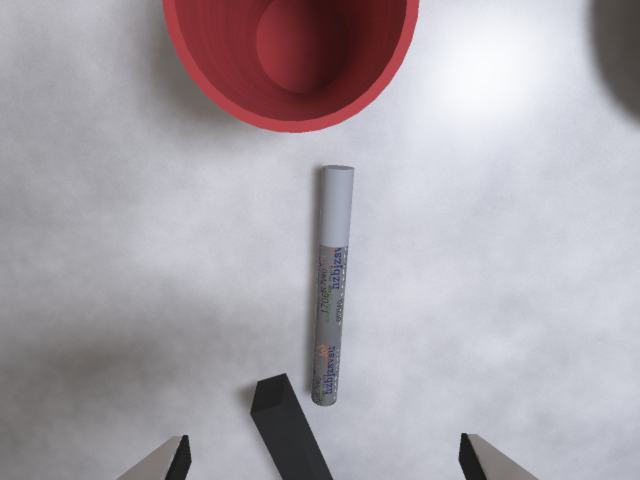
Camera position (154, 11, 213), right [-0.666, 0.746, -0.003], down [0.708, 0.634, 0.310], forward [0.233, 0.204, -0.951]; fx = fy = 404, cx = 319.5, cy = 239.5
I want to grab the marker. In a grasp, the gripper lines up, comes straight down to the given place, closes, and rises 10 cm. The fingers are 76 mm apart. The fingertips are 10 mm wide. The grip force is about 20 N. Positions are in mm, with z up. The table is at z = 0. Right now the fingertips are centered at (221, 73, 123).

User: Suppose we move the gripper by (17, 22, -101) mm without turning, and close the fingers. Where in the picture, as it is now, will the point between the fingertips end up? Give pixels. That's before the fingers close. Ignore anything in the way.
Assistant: (332, 337)

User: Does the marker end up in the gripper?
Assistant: No

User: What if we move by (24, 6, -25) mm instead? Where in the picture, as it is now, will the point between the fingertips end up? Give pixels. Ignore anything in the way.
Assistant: (292, 439)

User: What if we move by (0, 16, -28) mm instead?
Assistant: (357, 407)

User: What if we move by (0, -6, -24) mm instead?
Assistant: (311, 380)

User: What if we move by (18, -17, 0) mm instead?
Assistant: (237, 452)

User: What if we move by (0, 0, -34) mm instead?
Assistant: (323, 371)

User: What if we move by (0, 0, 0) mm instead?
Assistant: (325, 445)
